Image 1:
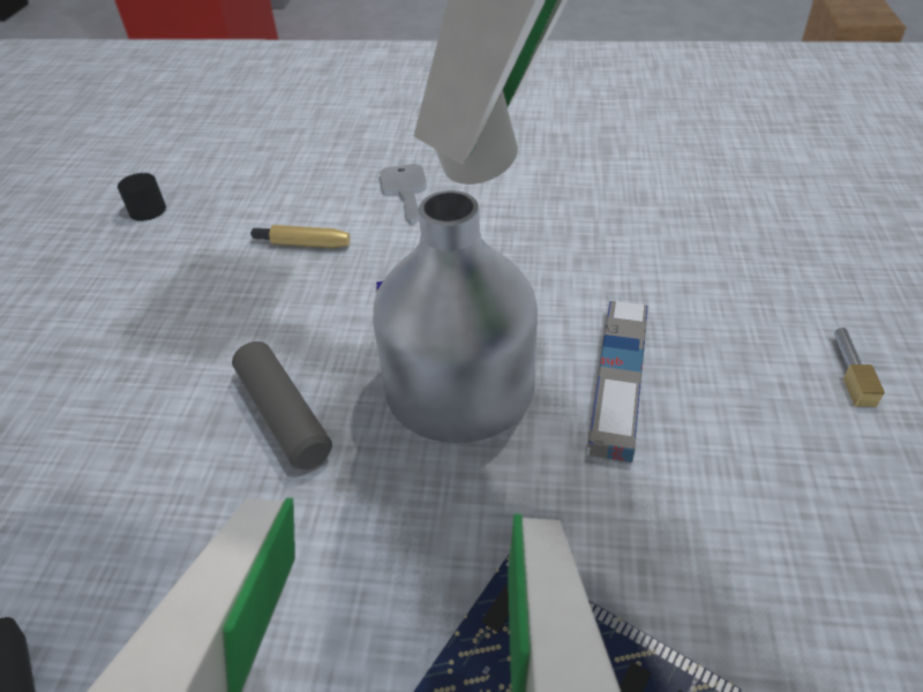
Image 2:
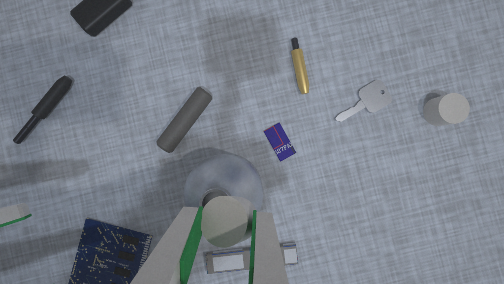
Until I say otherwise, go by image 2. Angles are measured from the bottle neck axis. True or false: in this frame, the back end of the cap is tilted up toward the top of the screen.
True

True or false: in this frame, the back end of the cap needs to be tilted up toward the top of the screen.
False

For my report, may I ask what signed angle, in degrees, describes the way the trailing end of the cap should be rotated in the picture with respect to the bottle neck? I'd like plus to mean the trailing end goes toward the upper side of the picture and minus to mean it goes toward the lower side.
-9°

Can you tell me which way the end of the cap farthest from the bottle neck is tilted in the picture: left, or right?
Left

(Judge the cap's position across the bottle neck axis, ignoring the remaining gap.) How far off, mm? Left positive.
-13.7 mm

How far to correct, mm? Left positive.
13.7 mm

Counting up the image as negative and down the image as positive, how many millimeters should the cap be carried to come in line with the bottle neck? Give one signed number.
-5.9 mm
